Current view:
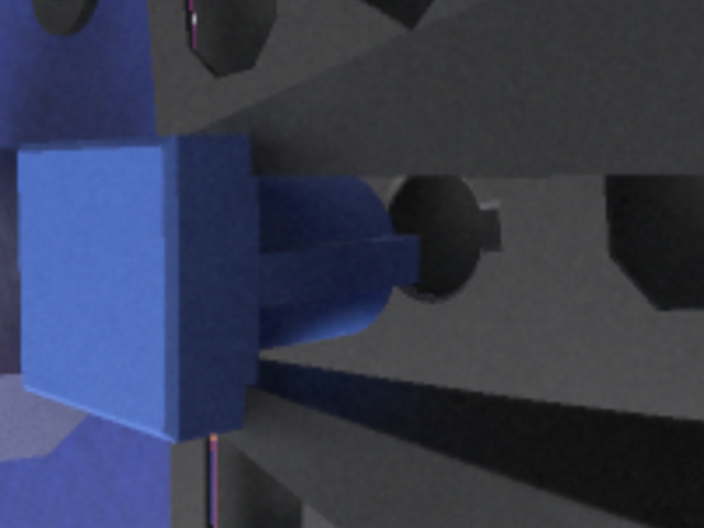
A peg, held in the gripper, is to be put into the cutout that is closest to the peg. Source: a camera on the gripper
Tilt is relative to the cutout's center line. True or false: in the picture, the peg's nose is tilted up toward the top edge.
True
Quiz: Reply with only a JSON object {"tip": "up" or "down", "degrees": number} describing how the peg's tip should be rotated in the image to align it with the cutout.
{"tip": "down", "degrees": 2}
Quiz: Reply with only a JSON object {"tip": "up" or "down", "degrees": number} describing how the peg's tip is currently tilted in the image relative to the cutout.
{"tip": "up", "degrees": 2}
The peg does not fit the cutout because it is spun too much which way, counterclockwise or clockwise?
clockwise
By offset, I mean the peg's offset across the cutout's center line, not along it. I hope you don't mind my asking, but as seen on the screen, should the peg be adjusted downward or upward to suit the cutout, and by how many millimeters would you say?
Upward, 2.3 mm
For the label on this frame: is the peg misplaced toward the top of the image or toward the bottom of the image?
Bottom
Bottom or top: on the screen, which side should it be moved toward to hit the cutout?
top
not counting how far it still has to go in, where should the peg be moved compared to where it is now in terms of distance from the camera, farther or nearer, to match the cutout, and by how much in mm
farther, 15.2 mm
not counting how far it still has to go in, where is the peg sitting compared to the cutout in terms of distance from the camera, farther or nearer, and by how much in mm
nearer, 15.2 mm
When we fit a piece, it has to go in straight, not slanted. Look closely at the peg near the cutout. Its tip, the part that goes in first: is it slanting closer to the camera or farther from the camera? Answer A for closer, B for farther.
B
